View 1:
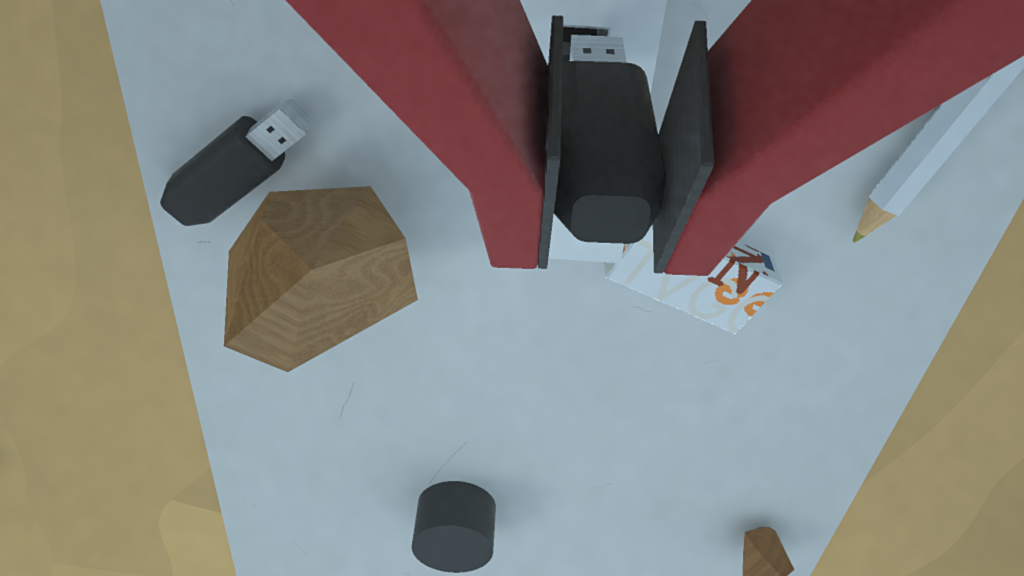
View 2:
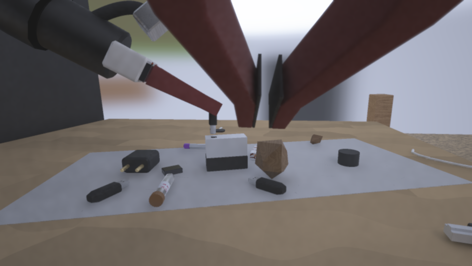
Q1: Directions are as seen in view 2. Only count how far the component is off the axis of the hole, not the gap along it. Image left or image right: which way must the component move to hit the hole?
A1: Image right
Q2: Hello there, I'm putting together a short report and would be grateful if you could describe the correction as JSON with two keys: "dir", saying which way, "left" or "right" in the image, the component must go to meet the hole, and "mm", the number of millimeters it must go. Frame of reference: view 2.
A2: {"dir": "right", "mm": 1}
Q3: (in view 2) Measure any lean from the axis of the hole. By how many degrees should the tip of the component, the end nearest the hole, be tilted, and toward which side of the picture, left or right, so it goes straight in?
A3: 2° to the right
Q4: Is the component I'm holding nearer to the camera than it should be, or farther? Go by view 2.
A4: It's farther than it should be.
